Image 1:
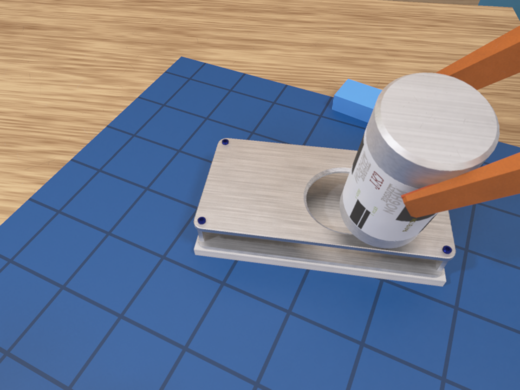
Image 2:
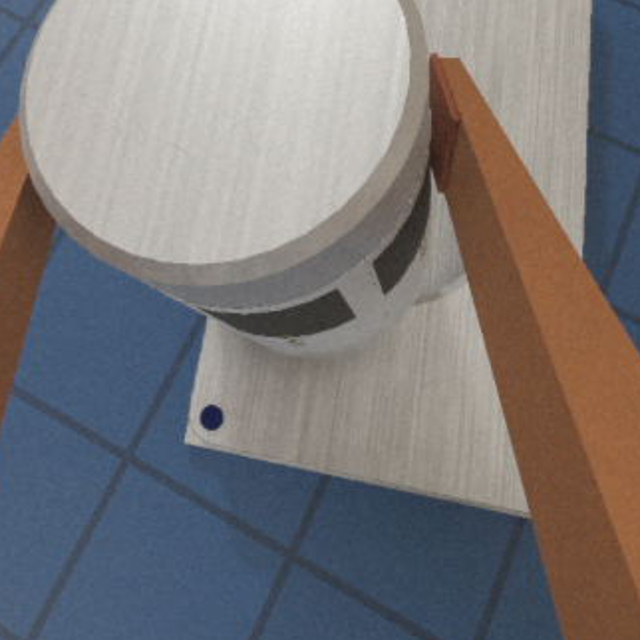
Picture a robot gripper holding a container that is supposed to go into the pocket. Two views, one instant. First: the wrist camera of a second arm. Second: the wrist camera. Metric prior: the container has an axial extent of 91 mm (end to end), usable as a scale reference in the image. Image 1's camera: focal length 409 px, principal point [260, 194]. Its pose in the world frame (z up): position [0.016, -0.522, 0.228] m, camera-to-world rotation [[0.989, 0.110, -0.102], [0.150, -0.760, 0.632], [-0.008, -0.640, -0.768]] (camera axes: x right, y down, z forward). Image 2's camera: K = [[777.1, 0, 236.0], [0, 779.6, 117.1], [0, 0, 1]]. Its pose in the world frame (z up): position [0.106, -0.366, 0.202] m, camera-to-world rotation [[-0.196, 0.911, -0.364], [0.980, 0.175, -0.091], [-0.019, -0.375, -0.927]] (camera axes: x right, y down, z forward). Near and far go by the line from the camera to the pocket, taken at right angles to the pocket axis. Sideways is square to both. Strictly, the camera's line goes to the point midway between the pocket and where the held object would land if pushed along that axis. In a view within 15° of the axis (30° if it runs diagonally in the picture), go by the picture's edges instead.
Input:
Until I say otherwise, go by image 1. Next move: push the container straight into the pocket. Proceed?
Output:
Not yet. Tilt the container's tail end 5° left and 11° to the far side, pivoting on its bottom. Move the container 2.23 cm left and 1.14 cm to the far side. Then push it straight in.
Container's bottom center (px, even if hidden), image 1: [380, 210]
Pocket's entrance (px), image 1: [346, 198]
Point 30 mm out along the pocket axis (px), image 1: [354, 167]
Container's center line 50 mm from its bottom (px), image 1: [406, 167]
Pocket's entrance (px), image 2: [388, 188]
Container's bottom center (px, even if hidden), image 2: [314, 240]
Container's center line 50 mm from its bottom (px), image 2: [272, 171]
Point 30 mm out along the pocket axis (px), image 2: [411, 146]
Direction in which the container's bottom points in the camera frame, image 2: [0.23, 0.37, 0.90]
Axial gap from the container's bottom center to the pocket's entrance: 1.21 cm
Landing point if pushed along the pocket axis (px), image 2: [310, 251]
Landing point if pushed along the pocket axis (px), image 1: [376, 221]
